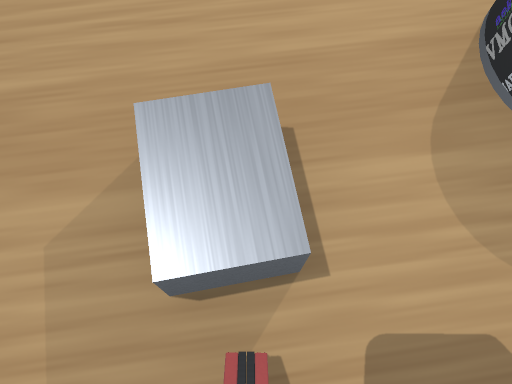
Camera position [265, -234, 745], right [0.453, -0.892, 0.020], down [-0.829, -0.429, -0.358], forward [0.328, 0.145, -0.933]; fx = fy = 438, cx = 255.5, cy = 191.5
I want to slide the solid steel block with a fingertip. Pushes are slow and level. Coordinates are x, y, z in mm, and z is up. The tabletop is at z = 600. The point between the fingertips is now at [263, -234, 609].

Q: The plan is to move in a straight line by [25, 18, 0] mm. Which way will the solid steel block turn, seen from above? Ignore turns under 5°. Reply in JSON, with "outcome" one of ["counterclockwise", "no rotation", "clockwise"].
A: {"outcome": "no rotation"}
